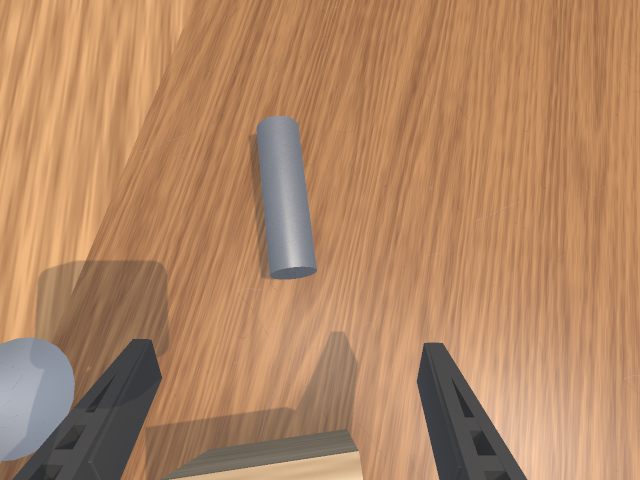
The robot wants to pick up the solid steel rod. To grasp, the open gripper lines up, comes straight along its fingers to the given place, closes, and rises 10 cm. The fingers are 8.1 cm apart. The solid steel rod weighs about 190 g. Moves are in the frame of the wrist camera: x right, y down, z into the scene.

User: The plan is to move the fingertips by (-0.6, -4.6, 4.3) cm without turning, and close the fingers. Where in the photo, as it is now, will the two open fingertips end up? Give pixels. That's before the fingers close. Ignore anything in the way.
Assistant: (184, 217) and (381, 220)

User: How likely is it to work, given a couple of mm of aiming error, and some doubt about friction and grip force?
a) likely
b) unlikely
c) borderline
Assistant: b

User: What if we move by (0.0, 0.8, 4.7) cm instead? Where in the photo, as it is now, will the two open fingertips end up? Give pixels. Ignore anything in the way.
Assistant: (200, 347) and (393, 349)

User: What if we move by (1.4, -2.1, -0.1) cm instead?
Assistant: (202, 291) and (468, 295)
